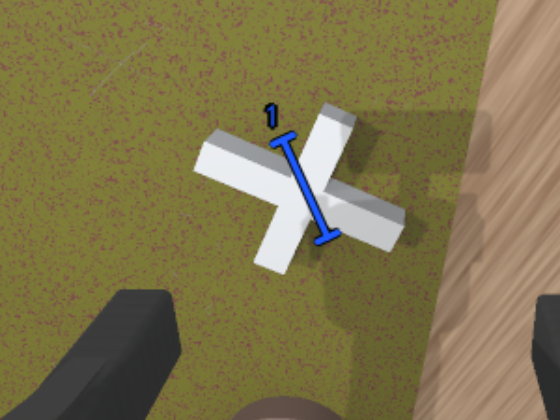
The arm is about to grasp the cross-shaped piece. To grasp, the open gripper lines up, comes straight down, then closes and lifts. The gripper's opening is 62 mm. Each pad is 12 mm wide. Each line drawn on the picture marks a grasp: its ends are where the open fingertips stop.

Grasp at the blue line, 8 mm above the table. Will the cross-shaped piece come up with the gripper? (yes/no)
yes
